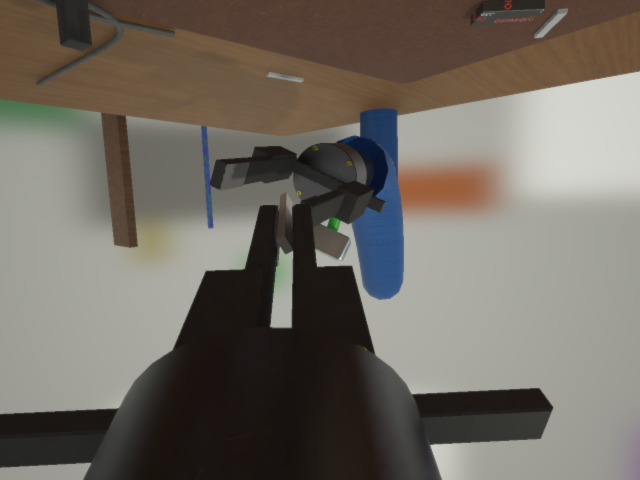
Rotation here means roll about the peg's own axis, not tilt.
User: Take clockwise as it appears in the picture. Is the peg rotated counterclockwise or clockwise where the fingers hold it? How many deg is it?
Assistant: counterclockwise, 26 deg
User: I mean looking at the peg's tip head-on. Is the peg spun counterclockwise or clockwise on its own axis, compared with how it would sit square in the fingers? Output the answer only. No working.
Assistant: clockwise
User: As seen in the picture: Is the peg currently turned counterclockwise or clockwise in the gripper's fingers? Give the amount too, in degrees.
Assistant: counterclockwise, 26 deg
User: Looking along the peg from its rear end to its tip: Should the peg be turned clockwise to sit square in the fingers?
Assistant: yes
